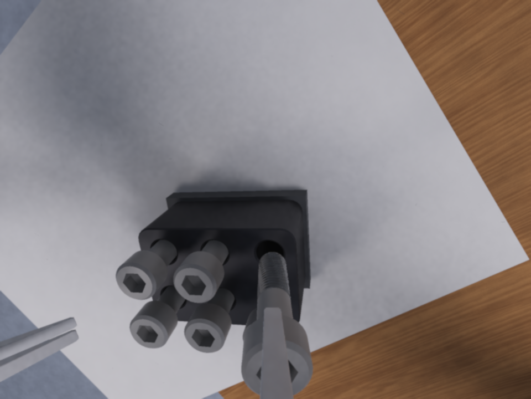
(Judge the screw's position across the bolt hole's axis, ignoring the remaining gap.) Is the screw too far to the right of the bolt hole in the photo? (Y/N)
Y
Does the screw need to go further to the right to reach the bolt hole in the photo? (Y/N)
N
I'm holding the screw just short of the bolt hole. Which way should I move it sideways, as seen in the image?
Left.
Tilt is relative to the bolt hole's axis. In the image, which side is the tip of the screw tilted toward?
Left
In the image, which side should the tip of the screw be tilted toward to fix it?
Right
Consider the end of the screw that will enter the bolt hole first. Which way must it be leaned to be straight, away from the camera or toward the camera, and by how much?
Toward the camera, 8°
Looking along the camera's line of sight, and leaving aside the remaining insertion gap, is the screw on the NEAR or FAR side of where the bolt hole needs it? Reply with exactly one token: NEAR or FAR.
NEAR
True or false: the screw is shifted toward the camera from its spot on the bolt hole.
True
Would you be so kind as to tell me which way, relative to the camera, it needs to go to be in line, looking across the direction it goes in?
Away from the camera
